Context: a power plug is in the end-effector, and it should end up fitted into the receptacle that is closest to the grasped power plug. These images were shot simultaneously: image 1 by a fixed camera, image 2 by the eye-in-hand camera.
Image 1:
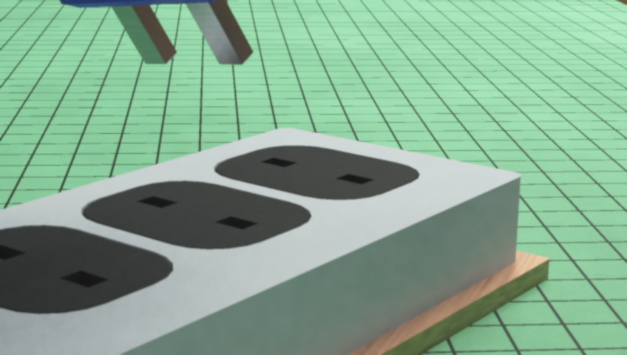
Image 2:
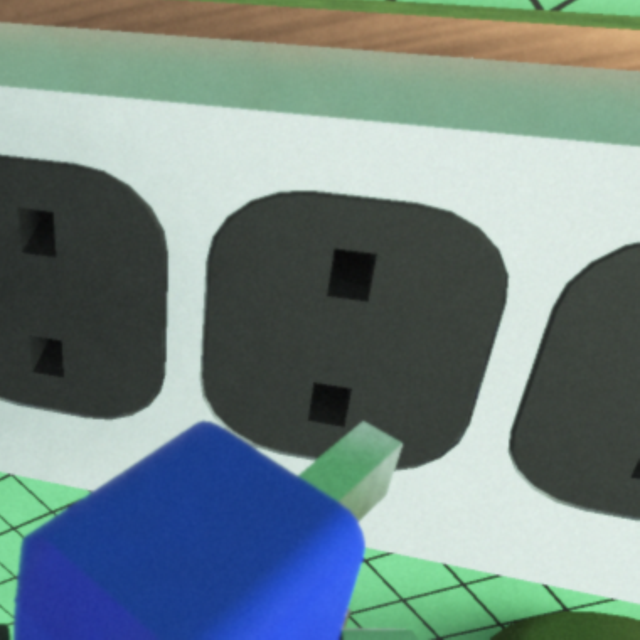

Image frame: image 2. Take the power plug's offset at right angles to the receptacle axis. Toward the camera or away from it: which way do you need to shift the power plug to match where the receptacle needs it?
Away
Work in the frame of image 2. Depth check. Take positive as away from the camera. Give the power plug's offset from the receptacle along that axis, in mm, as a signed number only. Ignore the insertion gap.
-0.8
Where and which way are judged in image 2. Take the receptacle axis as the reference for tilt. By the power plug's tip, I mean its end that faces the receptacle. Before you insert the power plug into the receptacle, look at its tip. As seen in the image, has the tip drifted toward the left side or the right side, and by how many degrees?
The right side, 28 degrees
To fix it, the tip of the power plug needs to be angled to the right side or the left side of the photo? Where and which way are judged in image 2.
It needs to be angled to the left side.
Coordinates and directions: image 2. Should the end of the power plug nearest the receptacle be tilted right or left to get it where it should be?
left
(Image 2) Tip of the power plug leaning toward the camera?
No
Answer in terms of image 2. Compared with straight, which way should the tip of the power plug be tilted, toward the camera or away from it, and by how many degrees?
Toward the camera, 13°
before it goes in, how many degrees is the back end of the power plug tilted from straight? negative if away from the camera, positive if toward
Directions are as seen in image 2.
+13°
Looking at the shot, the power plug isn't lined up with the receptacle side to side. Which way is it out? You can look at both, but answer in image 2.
Right
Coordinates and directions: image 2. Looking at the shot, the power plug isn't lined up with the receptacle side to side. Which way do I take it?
Left
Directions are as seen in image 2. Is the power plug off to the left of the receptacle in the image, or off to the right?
It's off to the right.
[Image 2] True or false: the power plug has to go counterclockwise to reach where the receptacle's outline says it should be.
True.
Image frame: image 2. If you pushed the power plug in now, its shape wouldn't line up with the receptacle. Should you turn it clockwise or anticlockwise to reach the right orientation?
Turn it anticlockwise.
